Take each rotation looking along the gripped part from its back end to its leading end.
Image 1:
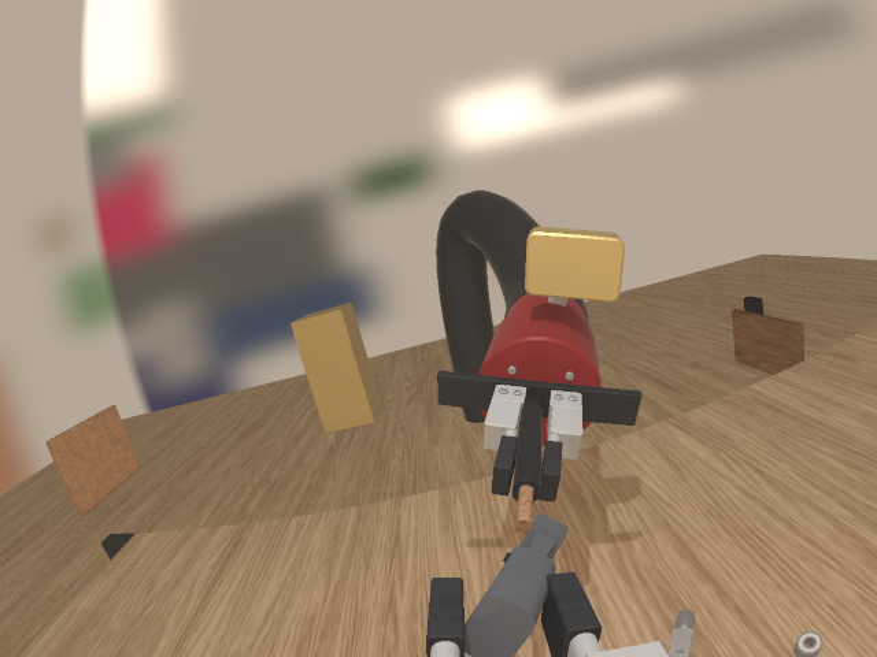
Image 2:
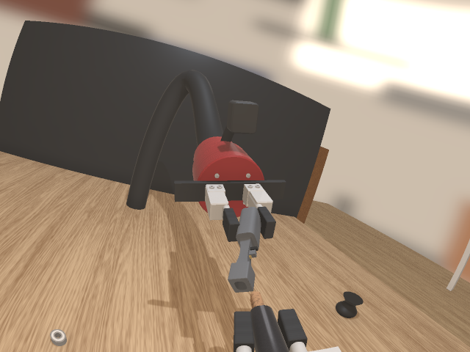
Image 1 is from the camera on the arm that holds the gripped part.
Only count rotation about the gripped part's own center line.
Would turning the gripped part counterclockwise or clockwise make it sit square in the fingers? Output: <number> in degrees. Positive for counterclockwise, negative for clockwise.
26
